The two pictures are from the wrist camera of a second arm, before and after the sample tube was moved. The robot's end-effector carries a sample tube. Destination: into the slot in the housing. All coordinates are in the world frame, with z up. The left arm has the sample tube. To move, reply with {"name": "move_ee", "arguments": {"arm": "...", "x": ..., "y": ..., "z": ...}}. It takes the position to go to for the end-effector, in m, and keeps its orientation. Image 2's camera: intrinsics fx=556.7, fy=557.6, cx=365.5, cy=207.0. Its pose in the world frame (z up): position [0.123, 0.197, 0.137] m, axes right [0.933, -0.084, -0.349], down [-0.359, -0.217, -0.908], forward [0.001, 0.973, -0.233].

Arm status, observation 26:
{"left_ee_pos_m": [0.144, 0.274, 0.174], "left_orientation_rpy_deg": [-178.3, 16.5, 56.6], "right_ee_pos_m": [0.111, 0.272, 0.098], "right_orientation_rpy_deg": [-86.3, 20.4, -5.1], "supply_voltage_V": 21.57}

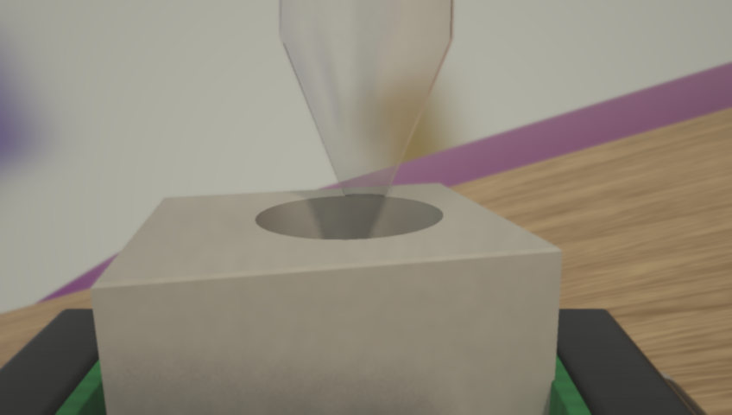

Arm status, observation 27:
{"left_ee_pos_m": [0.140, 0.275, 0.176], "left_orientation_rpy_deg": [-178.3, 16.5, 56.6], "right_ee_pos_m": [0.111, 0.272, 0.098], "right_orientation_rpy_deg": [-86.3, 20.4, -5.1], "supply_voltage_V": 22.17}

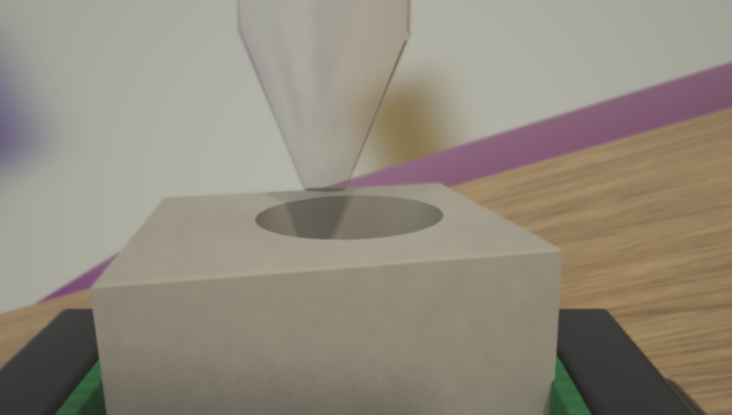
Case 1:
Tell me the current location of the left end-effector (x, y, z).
[0.140, 0.275, 0.176]
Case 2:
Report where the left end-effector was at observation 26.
[0.144, 0.274, 0.174]
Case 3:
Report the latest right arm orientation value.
[-86.3, 20.4, -5.1]
